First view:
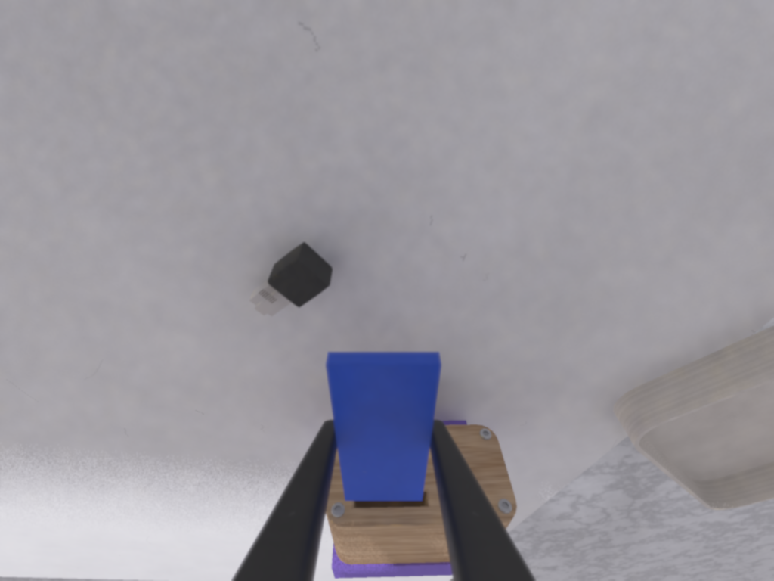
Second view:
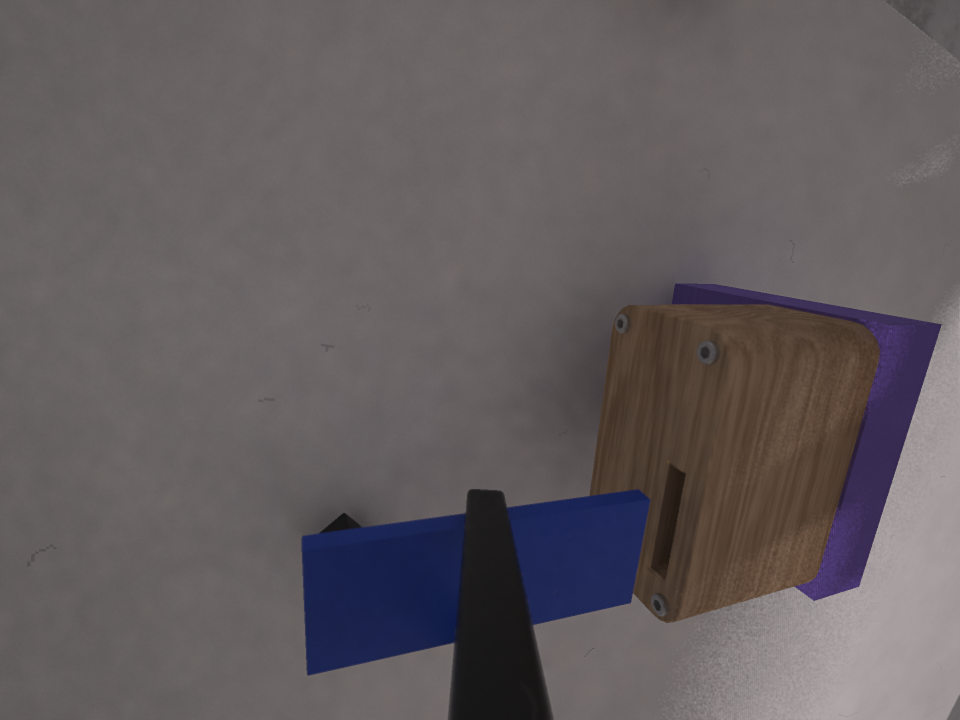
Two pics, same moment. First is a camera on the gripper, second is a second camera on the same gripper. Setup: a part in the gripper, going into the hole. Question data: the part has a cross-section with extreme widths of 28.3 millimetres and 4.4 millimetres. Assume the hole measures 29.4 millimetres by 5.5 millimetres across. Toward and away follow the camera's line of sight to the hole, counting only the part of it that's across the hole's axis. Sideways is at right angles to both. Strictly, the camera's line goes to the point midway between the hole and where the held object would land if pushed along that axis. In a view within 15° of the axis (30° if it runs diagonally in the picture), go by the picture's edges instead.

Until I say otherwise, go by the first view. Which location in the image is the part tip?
(383, 494)

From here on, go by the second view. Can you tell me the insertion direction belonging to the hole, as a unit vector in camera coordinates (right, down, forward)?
[0.93, -0.04, 0.37]

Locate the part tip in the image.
(635, 547)

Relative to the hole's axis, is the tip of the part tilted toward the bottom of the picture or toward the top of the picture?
Down

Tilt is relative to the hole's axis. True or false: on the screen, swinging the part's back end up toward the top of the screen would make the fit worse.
True

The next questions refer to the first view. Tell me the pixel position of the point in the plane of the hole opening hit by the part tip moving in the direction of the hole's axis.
(383, 505)

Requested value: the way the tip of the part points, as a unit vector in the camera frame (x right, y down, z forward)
[0.00, 0.81, 0.58]

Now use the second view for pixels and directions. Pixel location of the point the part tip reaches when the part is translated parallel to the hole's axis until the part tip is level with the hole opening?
(669, 539)

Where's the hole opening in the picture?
(665, 523)

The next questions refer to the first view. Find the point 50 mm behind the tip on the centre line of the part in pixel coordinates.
(383, 414)

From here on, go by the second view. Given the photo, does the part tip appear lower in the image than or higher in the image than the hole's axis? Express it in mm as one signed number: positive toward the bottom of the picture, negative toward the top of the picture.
3.8

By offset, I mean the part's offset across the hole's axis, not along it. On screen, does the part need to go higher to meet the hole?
Yes

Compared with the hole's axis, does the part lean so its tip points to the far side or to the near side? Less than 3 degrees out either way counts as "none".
none

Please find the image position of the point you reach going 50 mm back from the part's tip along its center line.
(427, 585)

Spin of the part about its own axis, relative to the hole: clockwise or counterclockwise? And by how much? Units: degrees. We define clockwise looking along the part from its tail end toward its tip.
Clockwise, 1.3 degrees

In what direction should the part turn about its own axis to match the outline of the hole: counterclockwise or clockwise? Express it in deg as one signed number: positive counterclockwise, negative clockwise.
1.3

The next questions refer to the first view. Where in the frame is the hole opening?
(390, 498)

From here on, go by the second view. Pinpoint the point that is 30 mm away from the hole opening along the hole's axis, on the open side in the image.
(558, 545)
